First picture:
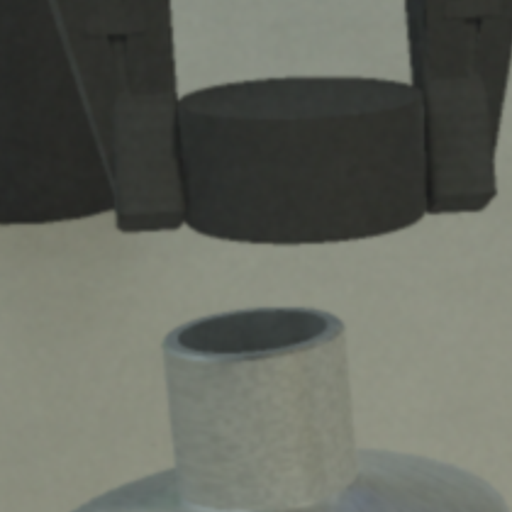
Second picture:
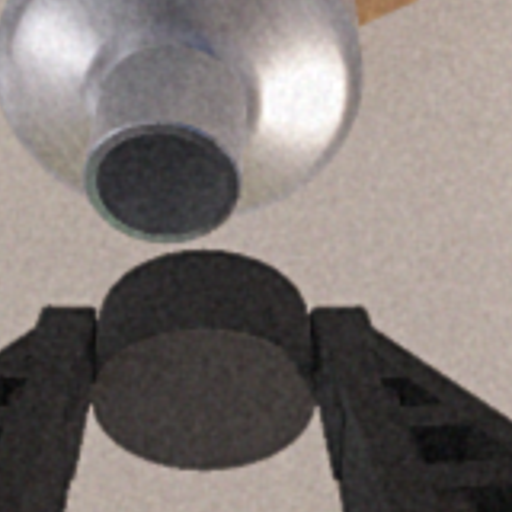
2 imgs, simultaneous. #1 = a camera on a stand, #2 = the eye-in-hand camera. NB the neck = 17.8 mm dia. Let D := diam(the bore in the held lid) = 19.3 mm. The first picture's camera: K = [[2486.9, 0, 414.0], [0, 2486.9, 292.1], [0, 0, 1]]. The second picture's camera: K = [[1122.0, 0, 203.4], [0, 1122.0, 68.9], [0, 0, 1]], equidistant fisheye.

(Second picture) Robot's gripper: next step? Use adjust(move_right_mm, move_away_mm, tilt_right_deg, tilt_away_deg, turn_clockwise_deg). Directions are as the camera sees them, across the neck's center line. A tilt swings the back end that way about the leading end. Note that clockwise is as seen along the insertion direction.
adjust(-6.1, -7.9, -3, 0, 0)
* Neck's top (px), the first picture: (252, 331)
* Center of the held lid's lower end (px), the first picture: (305, 217)
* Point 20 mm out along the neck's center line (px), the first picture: (231, 128)
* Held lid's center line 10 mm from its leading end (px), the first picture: (301, 110)
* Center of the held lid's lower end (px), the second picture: (203, 324)
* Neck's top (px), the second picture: (161, 186)
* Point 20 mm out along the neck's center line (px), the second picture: (143, 316)
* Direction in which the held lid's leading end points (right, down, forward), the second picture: [0.00, -0.55, 0.84]
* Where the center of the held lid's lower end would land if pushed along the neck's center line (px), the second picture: (210, 245)
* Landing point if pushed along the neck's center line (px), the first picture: (318, 347)
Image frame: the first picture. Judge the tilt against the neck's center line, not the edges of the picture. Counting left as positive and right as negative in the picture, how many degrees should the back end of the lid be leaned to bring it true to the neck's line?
3°
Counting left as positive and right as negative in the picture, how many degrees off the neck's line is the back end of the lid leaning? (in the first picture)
-3°
